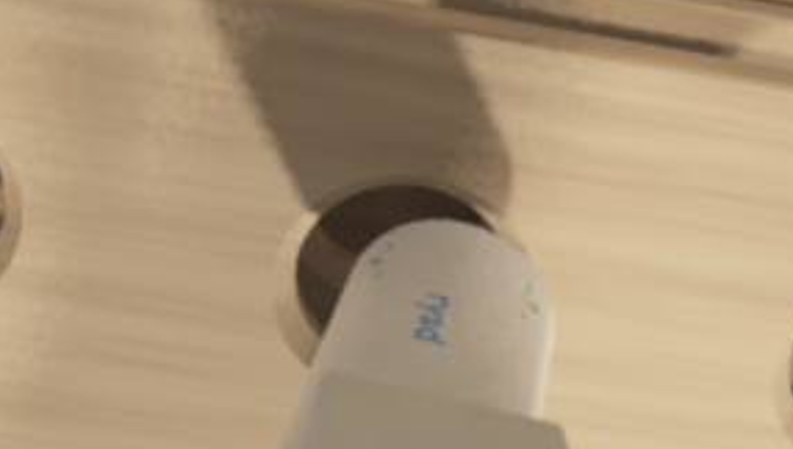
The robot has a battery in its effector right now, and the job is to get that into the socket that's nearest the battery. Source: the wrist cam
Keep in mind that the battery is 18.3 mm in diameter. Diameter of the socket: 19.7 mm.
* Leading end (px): [449, 313]
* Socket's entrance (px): [402, 292]
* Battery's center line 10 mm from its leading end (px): [430, 379]
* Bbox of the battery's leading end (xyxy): [346, 218, 554, 404]
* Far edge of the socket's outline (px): [409, 384]
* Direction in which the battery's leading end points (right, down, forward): [0.23, -0.28, 0.93]
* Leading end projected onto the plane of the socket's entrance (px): [446, 284]
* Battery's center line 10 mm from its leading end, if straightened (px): [455, 384]
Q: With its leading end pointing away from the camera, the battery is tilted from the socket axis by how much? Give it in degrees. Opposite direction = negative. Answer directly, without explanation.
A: 3
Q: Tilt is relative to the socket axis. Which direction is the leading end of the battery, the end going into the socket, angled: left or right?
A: right
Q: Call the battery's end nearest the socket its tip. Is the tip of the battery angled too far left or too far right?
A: Too far right
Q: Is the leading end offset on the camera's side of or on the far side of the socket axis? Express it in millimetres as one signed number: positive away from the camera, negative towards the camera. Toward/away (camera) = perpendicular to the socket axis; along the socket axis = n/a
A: -1
